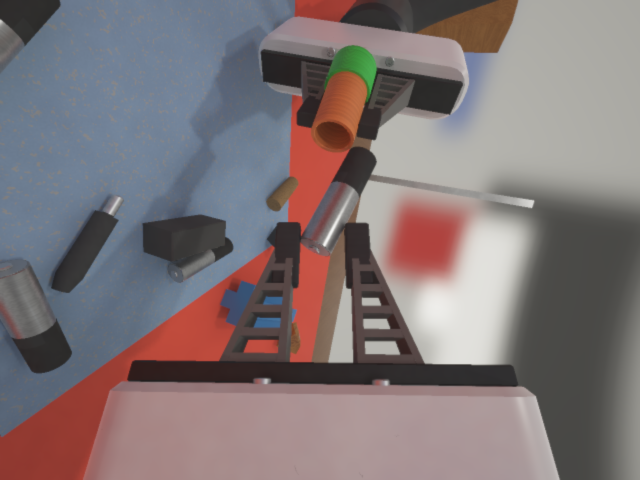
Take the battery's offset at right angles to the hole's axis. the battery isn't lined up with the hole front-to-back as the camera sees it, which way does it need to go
forward, toward the camera

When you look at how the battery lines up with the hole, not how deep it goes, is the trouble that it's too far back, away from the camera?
Yes

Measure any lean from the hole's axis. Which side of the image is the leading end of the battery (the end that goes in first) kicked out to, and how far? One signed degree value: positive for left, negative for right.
-11.1°

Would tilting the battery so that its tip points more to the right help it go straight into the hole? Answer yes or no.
no

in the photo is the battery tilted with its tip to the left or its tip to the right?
right

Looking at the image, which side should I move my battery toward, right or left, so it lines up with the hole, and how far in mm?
Left, 16.1 mm

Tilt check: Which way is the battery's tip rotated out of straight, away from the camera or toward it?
The tip is rotated 2.2° toward the camera.
